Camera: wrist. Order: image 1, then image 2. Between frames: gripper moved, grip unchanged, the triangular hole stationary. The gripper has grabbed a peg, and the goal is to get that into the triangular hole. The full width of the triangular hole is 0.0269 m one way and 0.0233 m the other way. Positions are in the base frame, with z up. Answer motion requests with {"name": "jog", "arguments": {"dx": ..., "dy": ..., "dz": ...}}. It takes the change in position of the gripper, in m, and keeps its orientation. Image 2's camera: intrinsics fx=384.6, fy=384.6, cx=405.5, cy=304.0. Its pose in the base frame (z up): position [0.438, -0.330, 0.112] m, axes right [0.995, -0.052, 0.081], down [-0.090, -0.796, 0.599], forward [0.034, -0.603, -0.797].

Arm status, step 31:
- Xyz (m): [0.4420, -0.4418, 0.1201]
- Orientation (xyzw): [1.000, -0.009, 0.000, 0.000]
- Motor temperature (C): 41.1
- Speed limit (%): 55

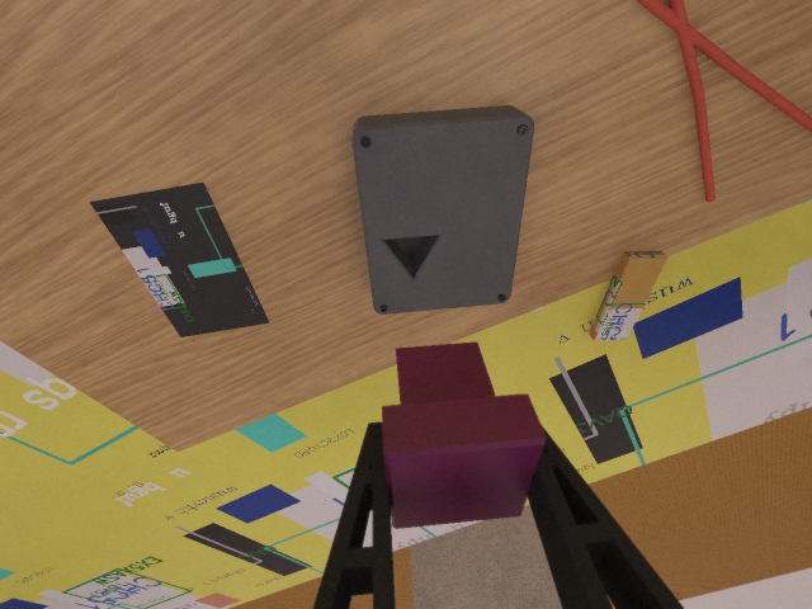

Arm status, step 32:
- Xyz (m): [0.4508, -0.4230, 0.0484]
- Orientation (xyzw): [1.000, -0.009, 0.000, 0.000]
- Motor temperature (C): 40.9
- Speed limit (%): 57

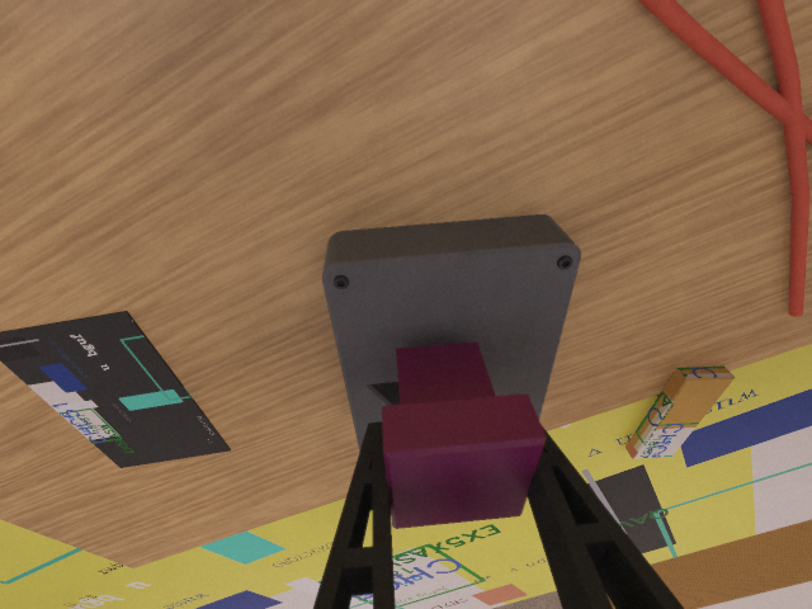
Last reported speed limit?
57%
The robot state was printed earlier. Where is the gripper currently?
[0.4508, -0.4230, 0.0484]
